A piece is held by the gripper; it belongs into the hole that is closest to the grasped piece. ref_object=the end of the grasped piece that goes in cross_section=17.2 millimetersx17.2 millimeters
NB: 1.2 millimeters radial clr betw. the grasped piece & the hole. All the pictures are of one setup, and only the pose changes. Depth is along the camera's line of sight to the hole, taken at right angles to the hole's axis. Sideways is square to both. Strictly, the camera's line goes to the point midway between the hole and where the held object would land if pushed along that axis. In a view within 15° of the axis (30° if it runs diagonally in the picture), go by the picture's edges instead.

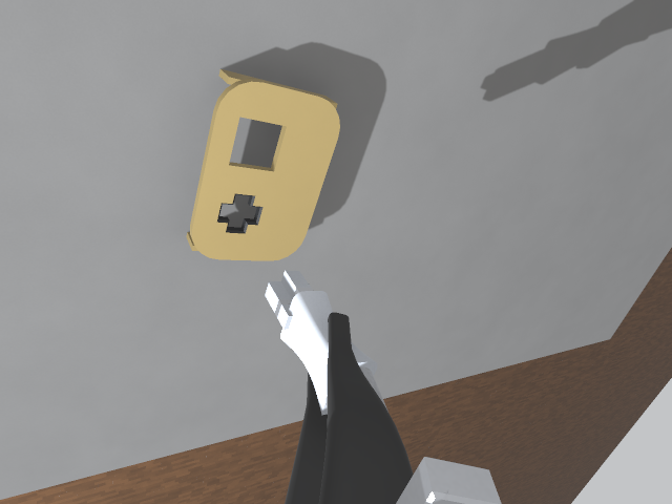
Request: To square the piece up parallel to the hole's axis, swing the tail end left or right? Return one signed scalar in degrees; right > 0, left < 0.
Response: 0

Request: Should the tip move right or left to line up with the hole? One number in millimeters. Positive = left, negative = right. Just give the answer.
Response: 0.0

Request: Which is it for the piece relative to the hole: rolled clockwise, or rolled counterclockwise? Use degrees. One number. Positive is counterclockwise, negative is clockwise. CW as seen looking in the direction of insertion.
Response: 0

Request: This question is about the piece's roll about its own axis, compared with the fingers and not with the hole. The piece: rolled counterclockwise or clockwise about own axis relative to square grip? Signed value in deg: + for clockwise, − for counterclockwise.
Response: 0

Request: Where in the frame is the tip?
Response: (285, 287)

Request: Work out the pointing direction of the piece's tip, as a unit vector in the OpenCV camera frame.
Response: [-0.44, -0.53, 0.72]

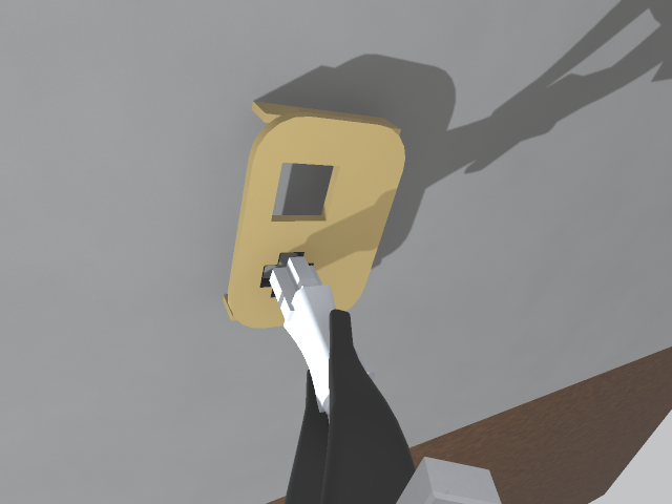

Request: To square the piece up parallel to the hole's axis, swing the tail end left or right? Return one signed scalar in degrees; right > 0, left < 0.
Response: 7

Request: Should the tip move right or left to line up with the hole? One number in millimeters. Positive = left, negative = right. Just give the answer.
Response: 1.9

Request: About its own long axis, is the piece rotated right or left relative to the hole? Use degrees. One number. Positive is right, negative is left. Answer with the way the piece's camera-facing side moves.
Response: -1

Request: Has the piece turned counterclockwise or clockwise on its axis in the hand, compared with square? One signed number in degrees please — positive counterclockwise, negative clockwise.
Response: 6

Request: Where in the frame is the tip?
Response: (291, 271)

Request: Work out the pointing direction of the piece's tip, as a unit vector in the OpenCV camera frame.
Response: [-0.38, -0.69, 0.62]

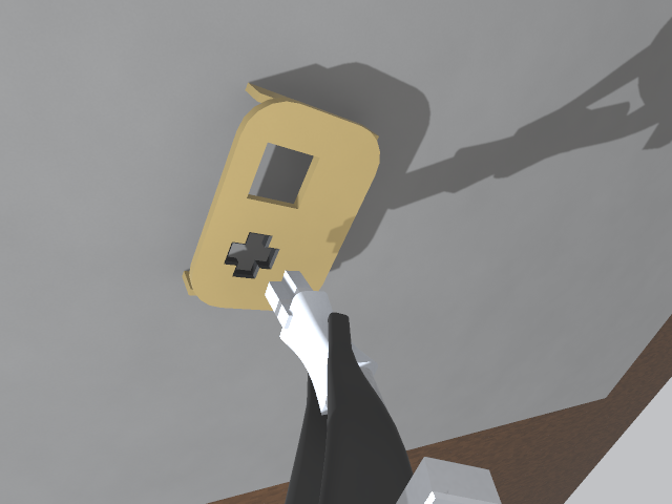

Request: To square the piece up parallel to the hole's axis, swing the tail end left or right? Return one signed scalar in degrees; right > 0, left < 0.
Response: 0

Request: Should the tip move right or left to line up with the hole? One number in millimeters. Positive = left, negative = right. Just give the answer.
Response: 5.0

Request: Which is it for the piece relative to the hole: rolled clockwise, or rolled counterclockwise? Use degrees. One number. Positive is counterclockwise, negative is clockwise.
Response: 5

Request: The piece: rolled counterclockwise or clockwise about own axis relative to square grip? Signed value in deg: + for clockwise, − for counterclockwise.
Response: 1

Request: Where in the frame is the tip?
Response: (285, 287)

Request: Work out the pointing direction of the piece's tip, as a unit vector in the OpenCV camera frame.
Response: [-0.44, -0.53, 0.72]

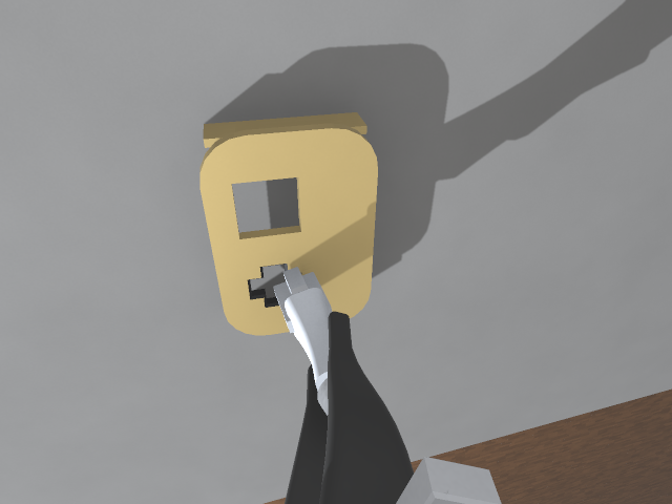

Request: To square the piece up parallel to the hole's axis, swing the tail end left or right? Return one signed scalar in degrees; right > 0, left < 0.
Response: -7

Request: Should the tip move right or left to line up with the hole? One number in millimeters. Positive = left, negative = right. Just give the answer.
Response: 7.6

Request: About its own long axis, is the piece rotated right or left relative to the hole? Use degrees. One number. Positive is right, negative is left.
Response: -10

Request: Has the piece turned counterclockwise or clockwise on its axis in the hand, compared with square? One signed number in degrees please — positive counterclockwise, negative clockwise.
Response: 30

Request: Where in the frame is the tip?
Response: (294, 284)

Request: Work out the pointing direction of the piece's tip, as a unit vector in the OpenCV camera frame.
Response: [-0.34, -0.55, 0.76]

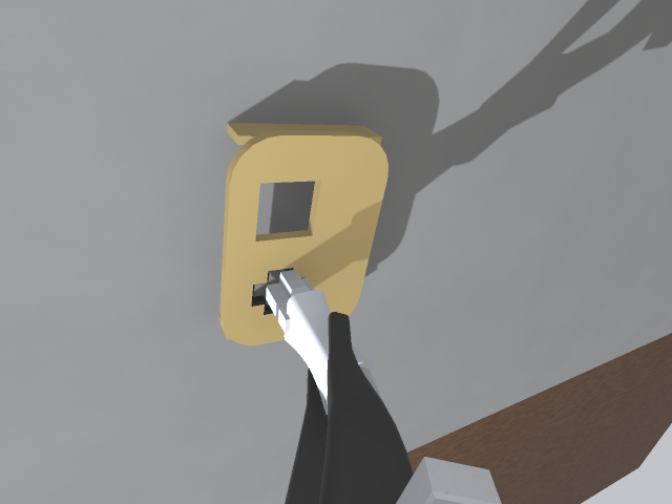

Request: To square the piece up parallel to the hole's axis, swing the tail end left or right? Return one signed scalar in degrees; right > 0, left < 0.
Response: 0

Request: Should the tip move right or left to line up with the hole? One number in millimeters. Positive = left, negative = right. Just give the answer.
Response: 3.5

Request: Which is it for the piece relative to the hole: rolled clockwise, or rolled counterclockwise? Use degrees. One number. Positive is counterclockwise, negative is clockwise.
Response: 3

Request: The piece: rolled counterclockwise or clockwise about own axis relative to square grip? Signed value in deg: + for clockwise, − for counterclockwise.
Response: -12

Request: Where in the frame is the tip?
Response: (285, 287)

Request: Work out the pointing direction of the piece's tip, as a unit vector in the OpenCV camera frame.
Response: [-0.44, -0.53, 0.72]
